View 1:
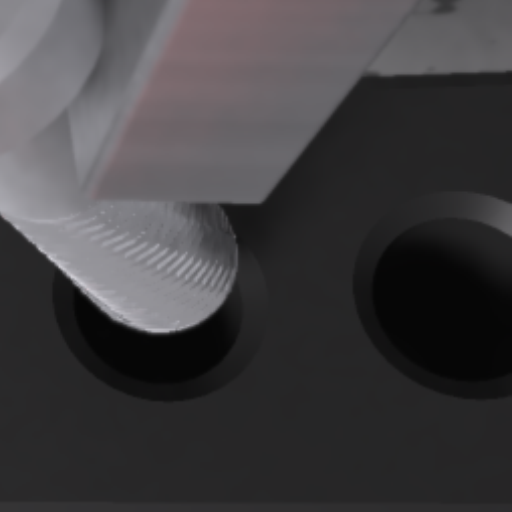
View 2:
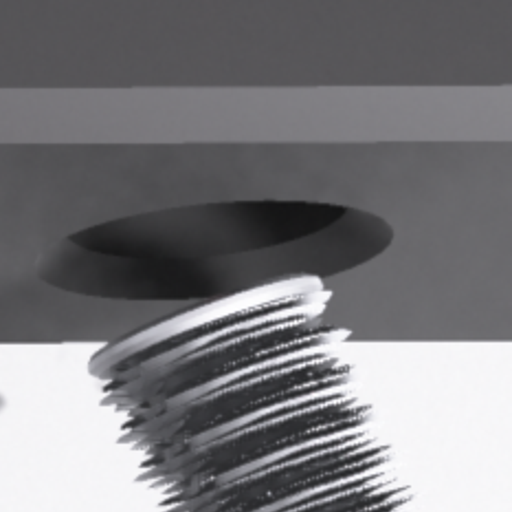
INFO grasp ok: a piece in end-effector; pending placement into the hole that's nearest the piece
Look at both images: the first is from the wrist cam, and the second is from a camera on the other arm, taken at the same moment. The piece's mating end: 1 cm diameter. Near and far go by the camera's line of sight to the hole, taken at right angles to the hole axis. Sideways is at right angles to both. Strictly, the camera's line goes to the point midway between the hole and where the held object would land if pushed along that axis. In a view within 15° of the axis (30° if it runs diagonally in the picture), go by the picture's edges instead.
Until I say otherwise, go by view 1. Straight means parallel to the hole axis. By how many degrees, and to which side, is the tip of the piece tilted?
17° to the right
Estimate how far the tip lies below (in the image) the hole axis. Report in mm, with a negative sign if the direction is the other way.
-2
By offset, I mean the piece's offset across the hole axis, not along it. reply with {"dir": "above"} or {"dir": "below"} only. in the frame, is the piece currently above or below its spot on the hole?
{"dir": "above"}
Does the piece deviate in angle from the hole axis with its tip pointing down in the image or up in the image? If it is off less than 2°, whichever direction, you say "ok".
ok
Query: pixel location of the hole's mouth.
(159, 298)
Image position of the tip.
(161, 259)
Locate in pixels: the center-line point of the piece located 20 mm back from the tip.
(86, 175)
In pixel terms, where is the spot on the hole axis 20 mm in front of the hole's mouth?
(195, 217)
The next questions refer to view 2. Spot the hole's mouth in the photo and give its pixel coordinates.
(210, 253)
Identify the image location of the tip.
(198, 318)
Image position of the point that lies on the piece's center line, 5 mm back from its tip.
(255, 439)
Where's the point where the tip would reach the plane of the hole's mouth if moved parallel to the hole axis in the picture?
(190, 268)
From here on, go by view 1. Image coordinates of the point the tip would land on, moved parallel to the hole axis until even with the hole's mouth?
(158, 267)
